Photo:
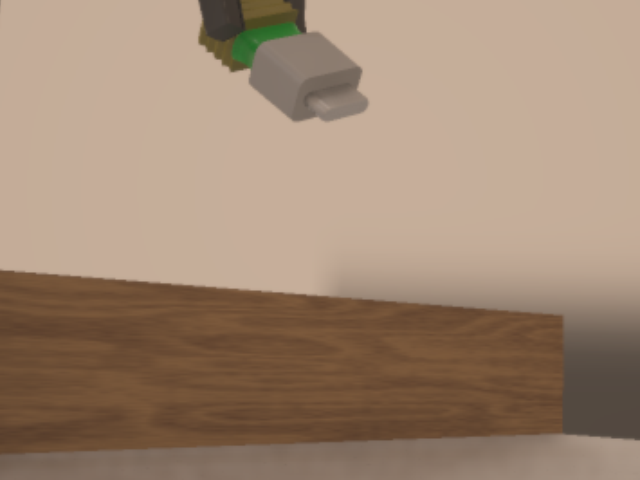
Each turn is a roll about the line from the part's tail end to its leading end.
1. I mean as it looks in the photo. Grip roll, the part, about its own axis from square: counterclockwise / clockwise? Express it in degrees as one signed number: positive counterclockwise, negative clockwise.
27

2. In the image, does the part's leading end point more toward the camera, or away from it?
toward
